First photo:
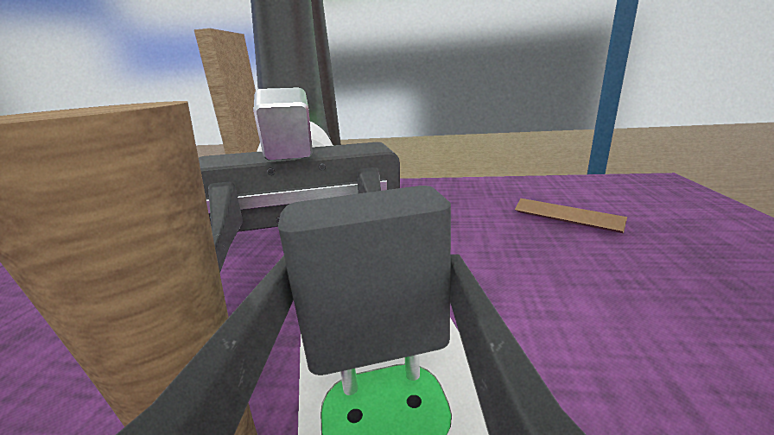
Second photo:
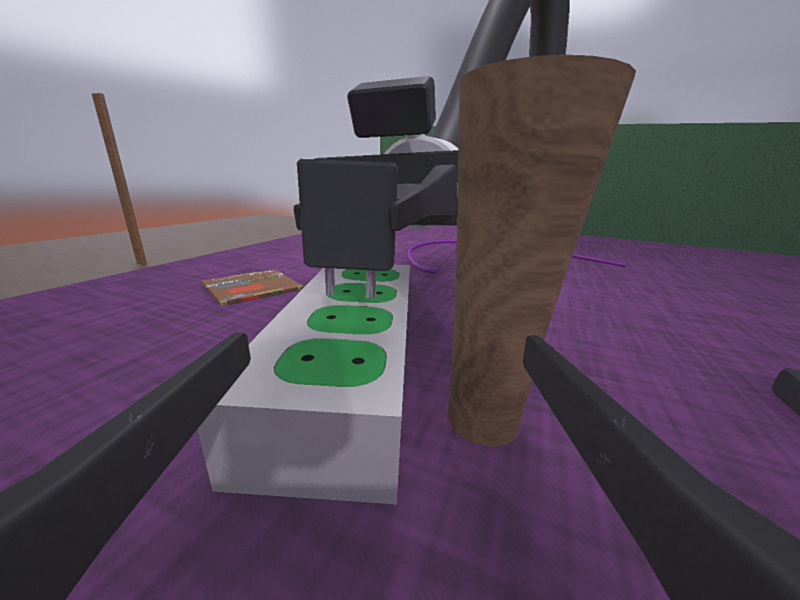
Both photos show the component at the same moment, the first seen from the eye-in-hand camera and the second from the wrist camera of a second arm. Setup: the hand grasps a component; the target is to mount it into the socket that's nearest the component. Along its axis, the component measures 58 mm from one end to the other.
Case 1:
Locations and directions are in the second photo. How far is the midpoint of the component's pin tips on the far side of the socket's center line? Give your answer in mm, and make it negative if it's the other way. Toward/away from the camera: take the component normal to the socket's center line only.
0.0

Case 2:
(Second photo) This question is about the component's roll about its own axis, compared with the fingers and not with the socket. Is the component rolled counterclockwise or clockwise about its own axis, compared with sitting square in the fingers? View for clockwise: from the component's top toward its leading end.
Counterclockwise

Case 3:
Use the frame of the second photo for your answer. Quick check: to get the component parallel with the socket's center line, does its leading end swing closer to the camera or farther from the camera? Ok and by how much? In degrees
0°

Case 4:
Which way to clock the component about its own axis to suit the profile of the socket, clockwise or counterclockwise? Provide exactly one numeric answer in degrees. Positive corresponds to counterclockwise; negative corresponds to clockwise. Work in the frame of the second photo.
0
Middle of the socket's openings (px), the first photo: [384, 408]
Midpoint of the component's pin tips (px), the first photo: [382, 382]
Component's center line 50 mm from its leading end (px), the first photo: [367, 233]
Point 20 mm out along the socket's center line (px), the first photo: [380, 360]
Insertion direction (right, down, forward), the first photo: [0.07, 0.92, 0.39]
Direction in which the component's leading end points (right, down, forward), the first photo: [0.07, 0.92, 0.39]
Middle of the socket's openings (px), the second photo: [351, 318]
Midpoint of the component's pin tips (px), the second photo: [350, 296]
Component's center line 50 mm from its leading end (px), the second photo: [349, 182]
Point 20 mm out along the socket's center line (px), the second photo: [350, 278]
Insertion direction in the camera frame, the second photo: [-0.04, 0.93, 0.37]
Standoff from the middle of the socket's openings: 11.1 mm
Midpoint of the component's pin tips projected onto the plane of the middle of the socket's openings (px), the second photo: [351, 318]
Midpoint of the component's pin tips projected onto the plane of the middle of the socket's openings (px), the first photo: [384, 408]
